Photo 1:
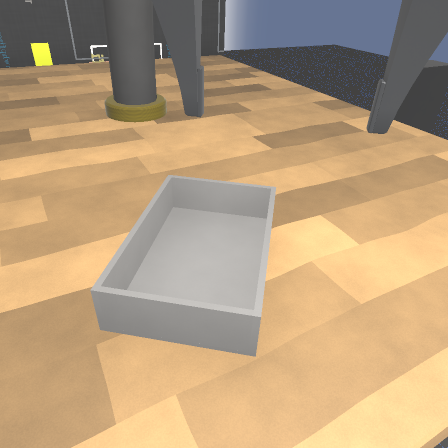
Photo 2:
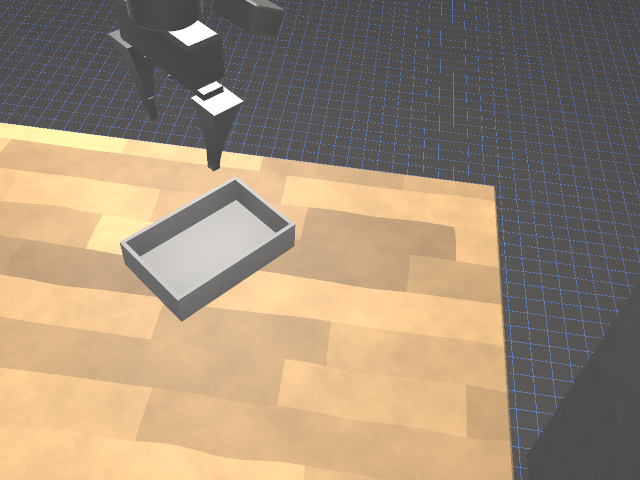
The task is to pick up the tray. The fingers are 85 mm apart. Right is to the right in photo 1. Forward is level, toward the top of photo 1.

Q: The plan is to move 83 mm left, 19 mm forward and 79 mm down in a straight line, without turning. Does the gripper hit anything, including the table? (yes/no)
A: no
